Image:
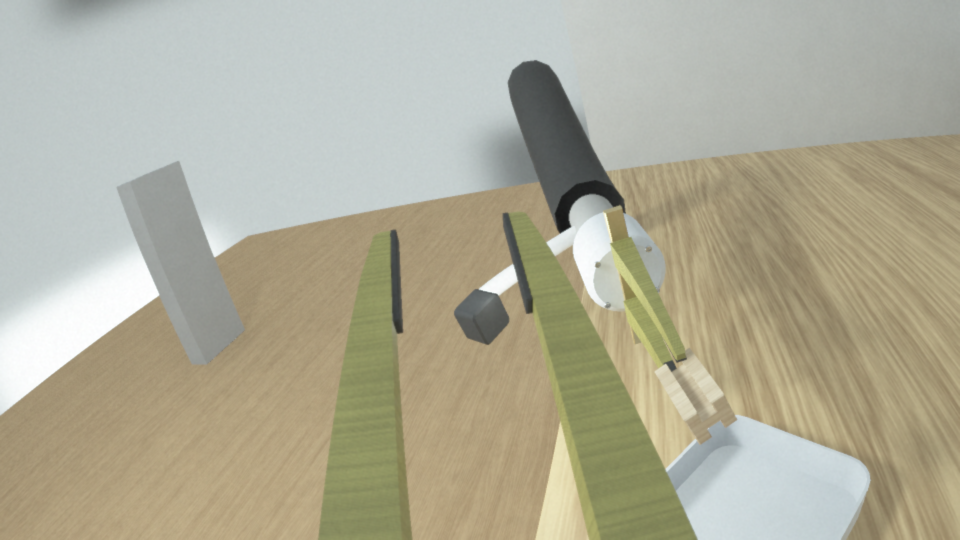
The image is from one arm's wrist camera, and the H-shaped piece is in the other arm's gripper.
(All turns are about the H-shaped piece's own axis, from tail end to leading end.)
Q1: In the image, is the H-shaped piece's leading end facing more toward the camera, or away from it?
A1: Toward
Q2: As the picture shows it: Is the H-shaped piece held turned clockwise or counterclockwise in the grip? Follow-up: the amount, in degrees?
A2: Counterclockwise, 18 degrees
